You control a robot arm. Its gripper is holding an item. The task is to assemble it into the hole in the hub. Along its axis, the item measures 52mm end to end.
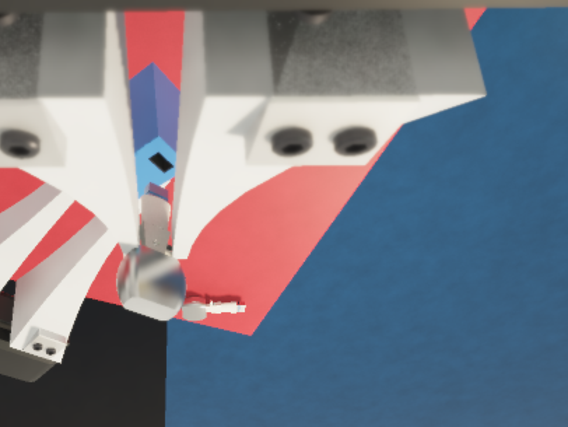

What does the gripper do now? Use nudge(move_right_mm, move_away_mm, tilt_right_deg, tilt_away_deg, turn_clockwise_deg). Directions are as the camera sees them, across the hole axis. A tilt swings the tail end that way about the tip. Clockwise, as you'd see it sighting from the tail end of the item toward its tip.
nudge(2.4, -1.6, 5, -3, 19)

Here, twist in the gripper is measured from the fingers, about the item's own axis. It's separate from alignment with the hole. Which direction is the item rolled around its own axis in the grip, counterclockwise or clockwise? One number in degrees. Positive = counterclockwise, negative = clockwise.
-32

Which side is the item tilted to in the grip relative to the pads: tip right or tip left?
right

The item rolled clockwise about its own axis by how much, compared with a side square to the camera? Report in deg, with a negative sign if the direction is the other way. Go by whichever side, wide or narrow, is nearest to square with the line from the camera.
+29

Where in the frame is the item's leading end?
[156, 188]

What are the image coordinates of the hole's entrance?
[161, 162]

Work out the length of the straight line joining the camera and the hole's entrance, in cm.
20.0 cm

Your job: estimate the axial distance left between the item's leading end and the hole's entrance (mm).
13.0 mm

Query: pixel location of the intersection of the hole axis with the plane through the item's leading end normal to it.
[162, 185]

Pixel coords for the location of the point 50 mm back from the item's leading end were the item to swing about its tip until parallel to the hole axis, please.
[163, 298]

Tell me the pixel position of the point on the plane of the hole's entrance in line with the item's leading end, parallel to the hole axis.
[155, 166]
